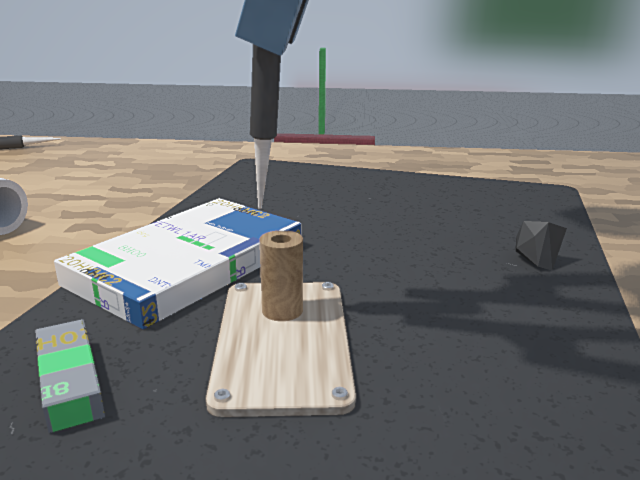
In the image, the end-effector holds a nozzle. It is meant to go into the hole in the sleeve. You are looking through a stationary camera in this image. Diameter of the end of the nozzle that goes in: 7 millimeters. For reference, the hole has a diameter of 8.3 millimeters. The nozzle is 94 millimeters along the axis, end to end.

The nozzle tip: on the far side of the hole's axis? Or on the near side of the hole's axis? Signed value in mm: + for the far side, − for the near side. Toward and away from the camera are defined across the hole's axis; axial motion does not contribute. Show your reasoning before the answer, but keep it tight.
Tip at (260, 207), hole at (281, 238)
Gap along the axis ≈ 10.0 mm
Pushed straight in, it lands at (260, 230)
Its miss has a component of 8.8 px to the far side
Scale that way ≈ 0.98 px/mm
Offset = 8.8 / 0.98 = 9.0 mm
So: 9.0
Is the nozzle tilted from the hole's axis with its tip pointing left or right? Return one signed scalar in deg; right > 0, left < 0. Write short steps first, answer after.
Tip at (260, 207)
50 mm back along its center line: (265, 82)
If it were straight, that would be at (255, 82)
The difference has a component of 9.9 px right
At about 2.7 px/mm, that's 9.9 / 2.7 = 3.7 mm
Its top leans asin(3.7 / 50) = 4° that way, so its tip points left
So: -4
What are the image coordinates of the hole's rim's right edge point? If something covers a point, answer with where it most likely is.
(291, 238)
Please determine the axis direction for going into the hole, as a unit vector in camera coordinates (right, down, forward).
[-0.01, 0.91, 0.42]
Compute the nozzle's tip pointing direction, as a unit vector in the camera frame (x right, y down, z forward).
[-0.08, 0.90, 0.42]
